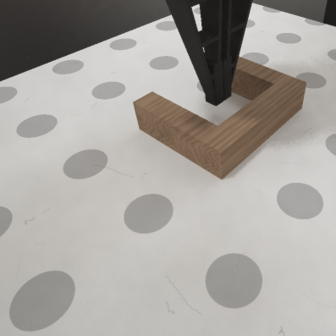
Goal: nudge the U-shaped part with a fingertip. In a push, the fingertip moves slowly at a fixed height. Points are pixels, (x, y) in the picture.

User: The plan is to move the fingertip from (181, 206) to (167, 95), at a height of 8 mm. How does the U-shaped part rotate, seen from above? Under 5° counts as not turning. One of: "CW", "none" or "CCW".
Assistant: CW

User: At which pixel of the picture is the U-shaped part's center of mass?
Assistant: (233, 109)

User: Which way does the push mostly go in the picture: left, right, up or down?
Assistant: up
